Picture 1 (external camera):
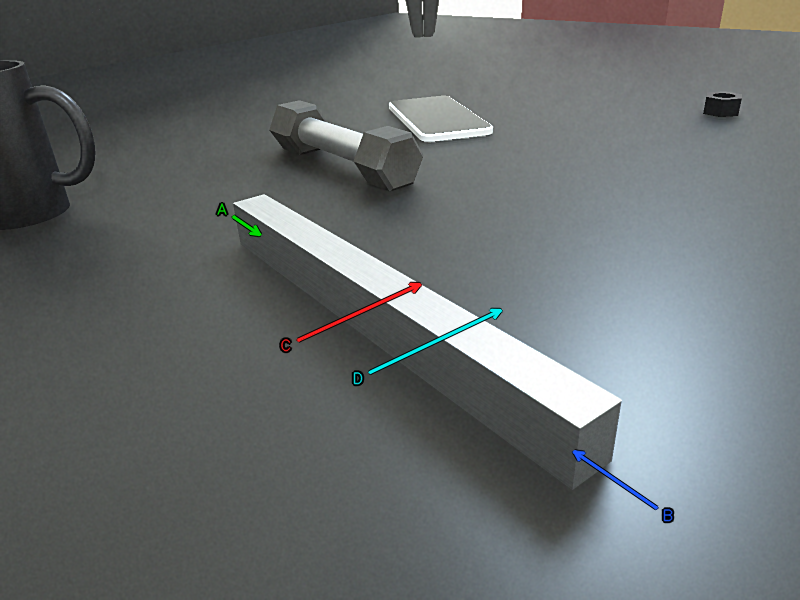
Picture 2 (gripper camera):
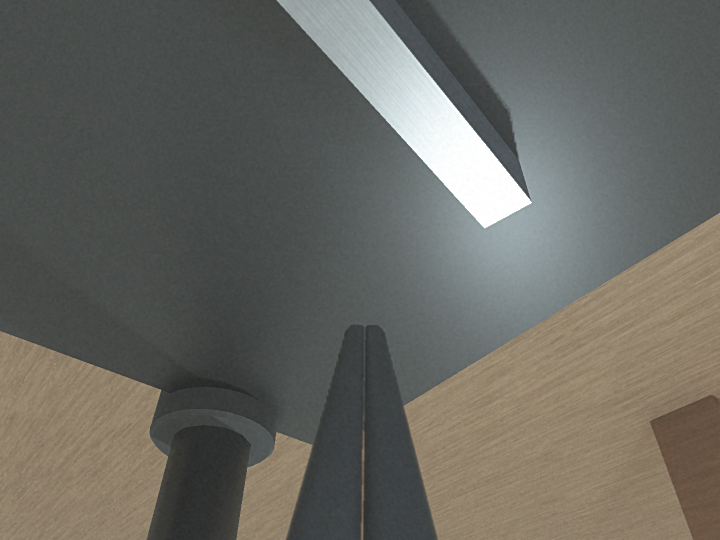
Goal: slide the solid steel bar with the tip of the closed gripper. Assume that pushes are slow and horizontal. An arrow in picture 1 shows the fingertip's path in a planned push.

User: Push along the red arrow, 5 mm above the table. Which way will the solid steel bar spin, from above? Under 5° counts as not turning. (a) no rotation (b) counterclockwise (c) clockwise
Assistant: c
